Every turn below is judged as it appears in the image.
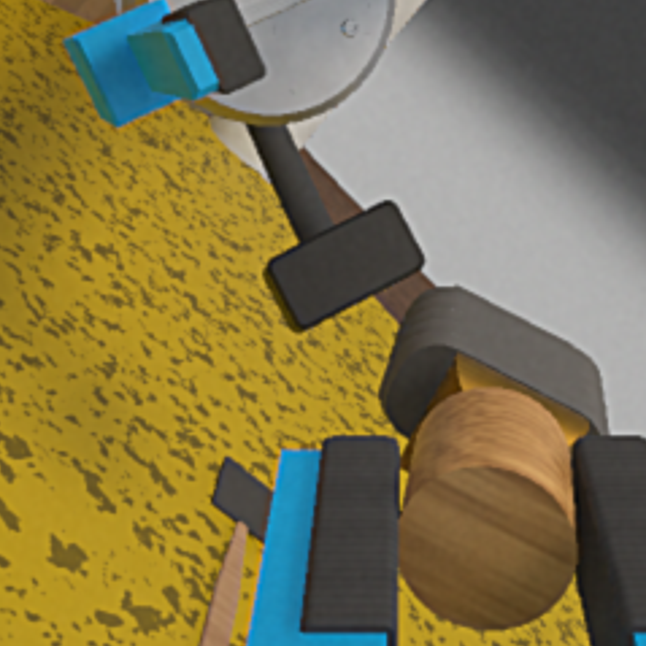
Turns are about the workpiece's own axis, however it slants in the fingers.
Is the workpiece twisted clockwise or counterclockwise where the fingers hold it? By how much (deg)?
27° clockwise
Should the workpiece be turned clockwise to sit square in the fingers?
No
